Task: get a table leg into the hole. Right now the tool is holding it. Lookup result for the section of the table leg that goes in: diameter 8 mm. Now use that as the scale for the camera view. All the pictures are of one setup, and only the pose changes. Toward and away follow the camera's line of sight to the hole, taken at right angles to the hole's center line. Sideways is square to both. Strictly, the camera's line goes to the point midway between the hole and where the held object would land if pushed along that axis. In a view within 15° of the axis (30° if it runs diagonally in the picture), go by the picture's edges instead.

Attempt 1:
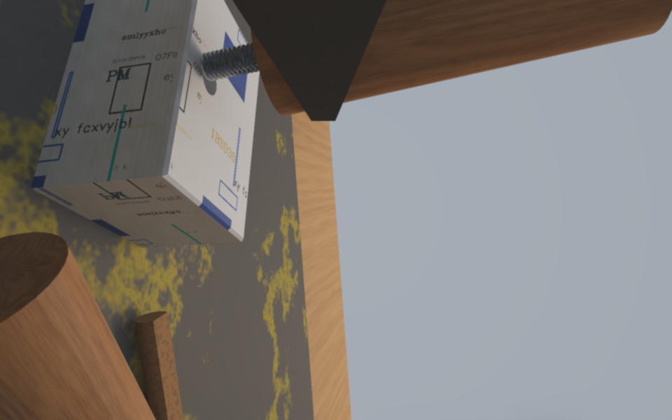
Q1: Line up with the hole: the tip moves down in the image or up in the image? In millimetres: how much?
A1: down, 4 mm
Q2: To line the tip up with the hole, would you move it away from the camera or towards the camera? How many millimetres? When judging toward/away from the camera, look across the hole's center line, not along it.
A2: away, 3 mm
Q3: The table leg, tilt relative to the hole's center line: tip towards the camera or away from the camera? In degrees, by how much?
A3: towards, 2.0 degrees

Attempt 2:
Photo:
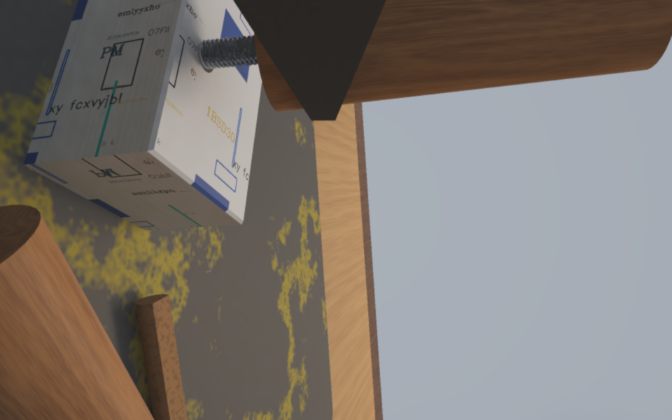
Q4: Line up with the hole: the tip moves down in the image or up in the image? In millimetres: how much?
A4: down, 1 mm
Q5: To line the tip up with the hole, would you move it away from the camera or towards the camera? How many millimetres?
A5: away, 2 mm
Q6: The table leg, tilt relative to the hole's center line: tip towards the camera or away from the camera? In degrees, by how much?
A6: towards, 6.2 degrees

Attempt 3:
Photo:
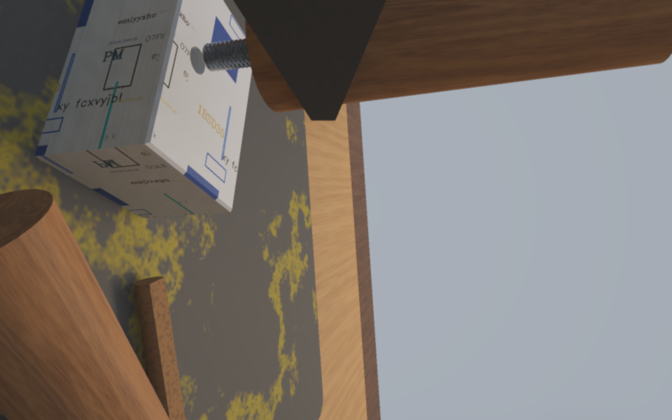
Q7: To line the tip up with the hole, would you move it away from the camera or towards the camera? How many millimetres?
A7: away, 12 mm

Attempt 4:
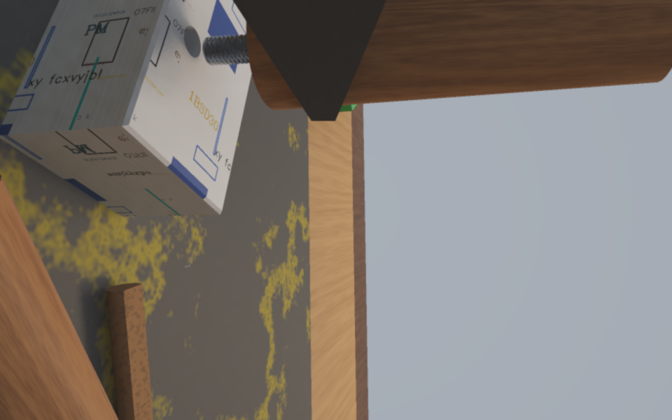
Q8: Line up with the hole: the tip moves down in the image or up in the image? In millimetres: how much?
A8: up, 3 mm
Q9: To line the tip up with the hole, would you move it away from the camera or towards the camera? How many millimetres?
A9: towards, 2 mm

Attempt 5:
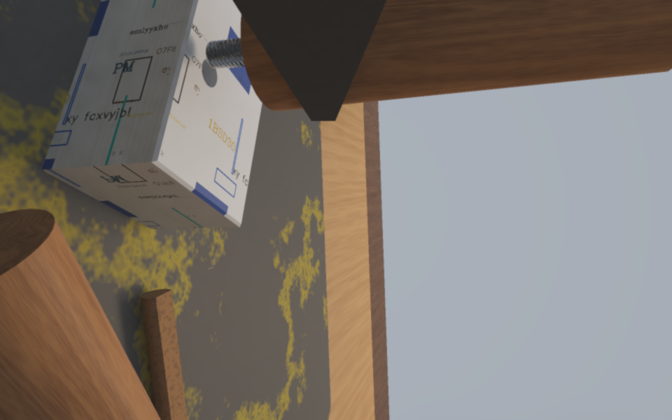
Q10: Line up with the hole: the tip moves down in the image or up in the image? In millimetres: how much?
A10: down, 5 mm
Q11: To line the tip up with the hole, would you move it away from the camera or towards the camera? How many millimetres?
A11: away, 4 mm
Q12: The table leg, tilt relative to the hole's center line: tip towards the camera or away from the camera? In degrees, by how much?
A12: away, 3.8 degrees

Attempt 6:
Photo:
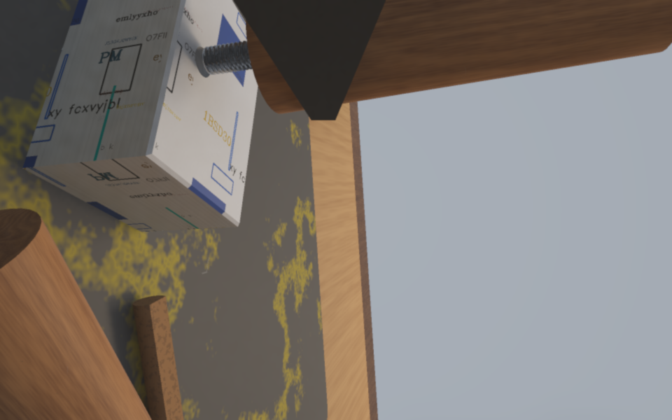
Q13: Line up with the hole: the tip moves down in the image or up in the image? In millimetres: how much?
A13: 0 mm
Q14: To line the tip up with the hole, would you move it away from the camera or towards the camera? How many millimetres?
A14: 0 mm
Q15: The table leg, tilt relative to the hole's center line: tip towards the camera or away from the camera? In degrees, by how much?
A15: towards, 0.4 degrees

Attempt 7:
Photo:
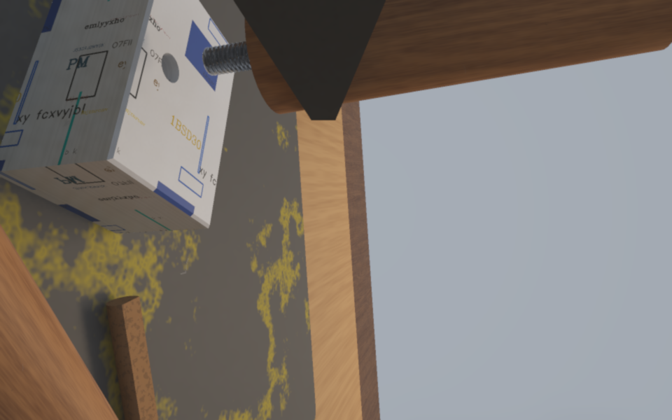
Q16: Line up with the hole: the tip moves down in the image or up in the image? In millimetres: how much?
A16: 0 mm
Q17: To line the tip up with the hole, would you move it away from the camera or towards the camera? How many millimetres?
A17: 0 mm
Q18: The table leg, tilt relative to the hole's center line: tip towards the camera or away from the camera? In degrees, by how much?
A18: 0.0 degrees

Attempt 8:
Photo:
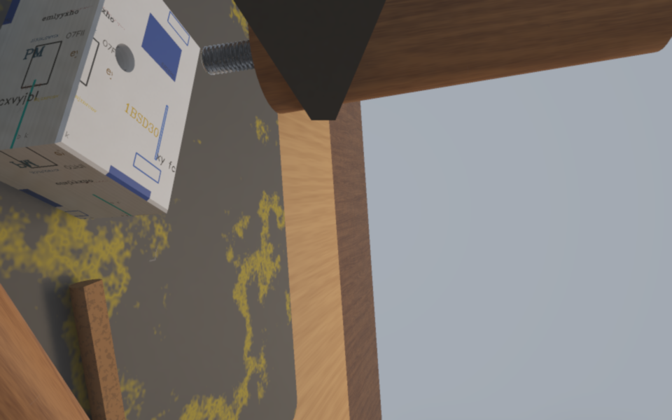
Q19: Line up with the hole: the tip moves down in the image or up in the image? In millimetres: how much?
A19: up, 5 mm
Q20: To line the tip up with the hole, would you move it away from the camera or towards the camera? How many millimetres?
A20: away, 5 mm
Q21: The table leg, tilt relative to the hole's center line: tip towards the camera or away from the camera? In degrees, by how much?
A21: towards, 3.1 degrees
